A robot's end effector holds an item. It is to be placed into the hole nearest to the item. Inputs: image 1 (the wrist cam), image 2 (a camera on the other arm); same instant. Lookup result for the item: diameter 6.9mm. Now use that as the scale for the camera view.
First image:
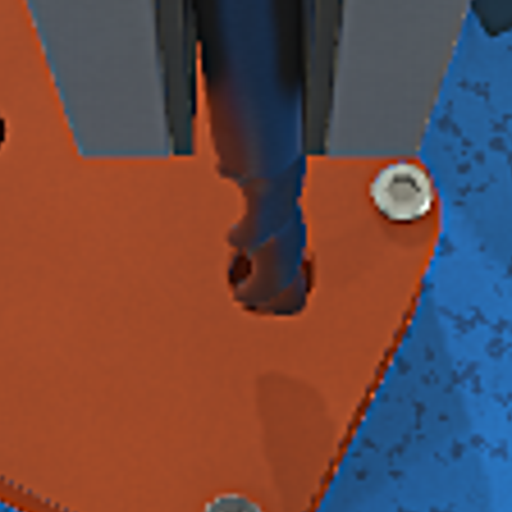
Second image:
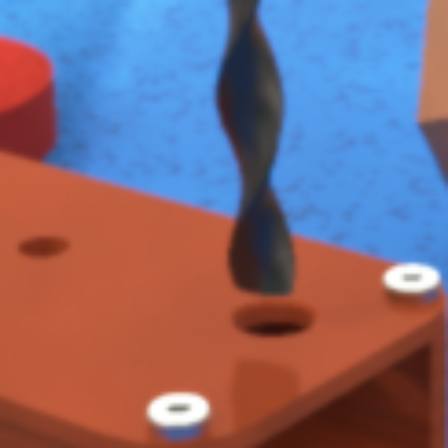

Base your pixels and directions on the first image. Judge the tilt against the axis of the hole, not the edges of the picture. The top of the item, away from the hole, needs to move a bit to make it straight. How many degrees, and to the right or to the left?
1.8° to the right
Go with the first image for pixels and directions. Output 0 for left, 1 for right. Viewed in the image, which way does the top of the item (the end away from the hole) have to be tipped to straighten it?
1
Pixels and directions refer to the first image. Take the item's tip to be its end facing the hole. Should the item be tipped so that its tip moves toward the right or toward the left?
Its tip should move toward the left.
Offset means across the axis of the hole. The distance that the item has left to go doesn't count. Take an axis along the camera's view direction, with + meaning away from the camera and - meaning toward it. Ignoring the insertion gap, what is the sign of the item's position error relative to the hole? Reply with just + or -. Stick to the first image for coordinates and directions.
-
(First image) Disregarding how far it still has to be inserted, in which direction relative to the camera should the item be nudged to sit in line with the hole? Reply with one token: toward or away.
away
